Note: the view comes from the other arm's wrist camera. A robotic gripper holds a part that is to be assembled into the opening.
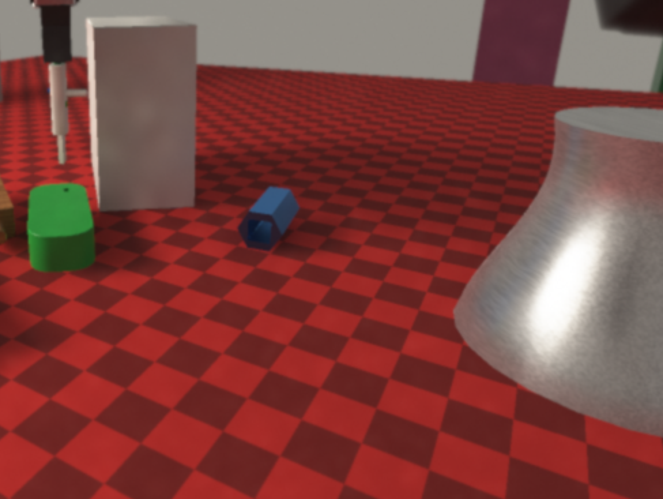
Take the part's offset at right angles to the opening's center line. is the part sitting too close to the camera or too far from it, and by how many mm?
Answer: too close to the camera, 5.5 mm
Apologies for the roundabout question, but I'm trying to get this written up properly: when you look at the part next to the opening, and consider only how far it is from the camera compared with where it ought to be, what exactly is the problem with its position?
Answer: It's too close to the camera
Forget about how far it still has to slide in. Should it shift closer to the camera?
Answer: No
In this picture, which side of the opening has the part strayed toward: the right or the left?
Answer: It has strayed toward the left.
